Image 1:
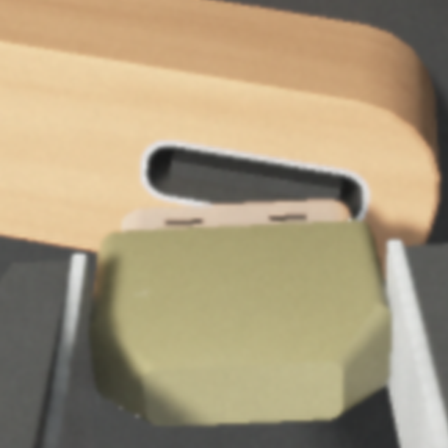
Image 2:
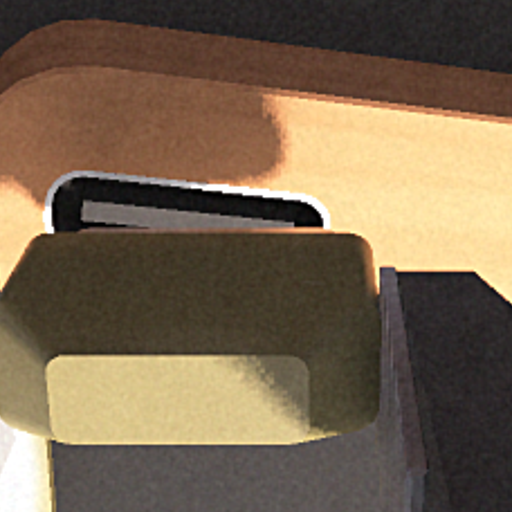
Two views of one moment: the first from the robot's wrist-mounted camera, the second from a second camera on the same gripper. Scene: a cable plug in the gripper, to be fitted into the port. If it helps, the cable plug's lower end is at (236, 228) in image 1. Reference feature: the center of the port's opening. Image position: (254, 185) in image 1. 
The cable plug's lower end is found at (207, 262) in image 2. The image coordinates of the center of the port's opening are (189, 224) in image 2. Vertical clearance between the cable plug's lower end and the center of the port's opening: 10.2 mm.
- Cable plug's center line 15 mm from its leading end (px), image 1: (239, 306)
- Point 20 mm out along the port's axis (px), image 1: (234, 278)
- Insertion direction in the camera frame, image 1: [0.13, -0.51, 0.85]
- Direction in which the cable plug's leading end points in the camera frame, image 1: [-0.02, -0.52, 0.86]
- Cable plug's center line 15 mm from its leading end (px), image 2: (194, 325)
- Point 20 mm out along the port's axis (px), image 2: (203, 301)
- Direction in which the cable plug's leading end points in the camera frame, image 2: [0.00, -0.41, 0.91]
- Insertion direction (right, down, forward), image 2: [-0.14, -0.42, 0.90]
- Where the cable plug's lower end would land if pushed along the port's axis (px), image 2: (200, 225)
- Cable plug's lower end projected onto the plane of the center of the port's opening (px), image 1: (245, 183)
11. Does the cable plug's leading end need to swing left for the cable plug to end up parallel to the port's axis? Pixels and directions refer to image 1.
No
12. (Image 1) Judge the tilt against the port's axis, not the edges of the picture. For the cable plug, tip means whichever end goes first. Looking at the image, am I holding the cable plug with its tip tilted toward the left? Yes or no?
Yes
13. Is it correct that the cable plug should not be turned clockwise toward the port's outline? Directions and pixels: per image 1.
No
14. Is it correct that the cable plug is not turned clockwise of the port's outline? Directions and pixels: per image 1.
Yes
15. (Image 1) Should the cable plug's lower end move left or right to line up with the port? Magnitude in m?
0.0011 m right
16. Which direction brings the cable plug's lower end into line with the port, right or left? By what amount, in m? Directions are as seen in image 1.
0.0011 m right
